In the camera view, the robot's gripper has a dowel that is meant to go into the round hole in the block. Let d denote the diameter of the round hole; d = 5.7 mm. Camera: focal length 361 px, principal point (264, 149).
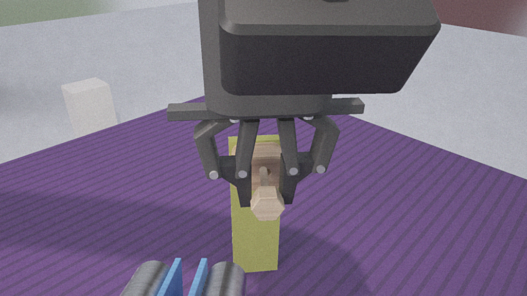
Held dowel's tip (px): (263, 169)
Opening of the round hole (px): (266, 172)
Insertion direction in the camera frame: [-0.12, -0.51, 0.85]
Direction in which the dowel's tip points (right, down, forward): [-0.07, -0.50, 0.86]
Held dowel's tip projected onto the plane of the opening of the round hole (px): (262, 167)
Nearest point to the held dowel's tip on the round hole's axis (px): (267, 174)

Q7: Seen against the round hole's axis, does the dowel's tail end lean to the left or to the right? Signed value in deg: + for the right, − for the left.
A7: -3

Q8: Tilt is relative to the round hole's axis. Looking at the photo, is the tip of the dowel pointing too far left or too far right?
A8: It's pointing too far right.

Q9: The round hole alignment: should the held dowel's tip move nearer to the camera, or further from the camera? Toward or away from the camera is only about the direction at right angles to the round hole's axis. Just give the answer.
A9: Further

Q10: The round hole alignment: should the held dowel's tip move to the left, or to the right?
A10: Right

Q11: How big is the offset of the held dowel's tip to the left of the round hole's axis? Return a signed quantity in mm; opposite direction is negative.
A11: 2.0

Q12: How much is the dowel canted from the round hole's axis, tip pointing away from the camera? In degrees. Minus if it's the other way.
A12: 2
